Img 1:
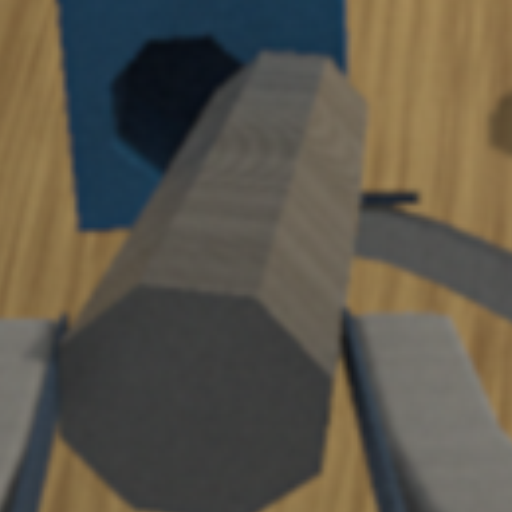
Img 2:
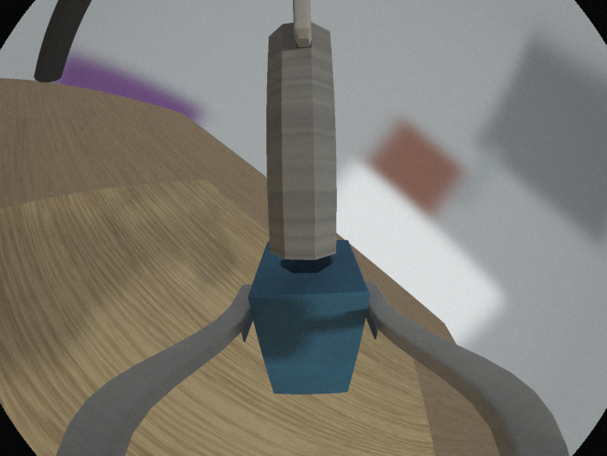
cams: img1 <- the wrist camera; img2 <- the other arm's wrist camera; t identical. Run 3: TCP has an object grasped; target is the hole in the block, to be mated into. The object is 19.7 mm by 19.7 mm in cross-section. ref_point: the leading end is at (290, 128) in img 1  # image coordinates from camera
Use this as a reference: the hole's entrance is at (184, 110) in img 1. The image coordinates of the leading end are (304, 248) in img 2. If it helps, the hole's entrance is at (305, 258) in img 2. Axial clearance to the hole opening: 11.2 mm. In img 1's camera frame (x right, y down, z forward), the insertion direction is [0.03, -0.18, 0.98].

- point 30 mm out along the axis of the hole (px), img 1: (181, 183)
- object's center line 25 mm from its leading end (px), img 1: (267, 195)
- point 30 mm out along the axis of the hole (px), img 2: (303, 180)
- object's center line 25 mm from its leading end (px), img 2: (302, 166)
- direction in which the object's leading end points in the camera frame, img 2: [0.02, 0.98, 0.20]
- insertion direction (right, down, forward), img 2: [0.03, 0.93, 0.37]
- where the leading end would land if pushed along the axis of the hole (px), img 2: (305, 278)
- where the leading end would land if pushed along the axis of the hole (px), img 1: (284, 104)
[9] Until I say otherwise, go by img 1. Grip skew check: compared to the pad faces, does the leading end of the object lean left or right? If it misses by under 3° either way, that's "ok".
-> right
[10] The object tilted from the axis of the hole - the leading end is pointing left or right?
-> right
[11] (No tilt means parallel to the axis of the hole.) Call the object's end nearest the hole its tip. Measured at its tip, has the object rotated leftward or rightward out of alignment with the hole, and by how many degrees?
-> Rightward, 10°
